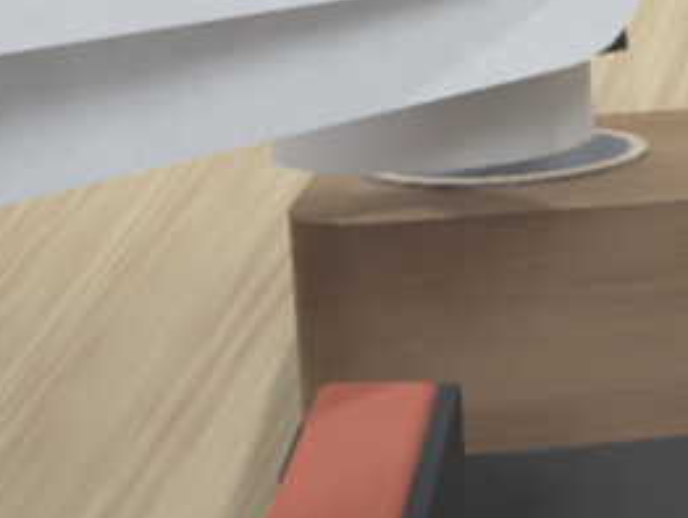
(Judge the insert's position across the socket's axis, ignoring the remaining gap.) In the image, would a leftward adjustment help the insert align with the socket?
No
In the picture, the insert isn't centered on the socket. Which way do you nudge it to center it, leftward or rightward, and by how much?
Rightward, 8.8 mm
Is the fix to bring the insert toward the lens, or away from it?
Away from the lens, 44.2 mm.
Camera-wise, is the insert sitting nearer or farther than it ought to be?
nearer
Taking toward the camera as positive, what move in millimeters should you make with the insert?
-44.2 mm
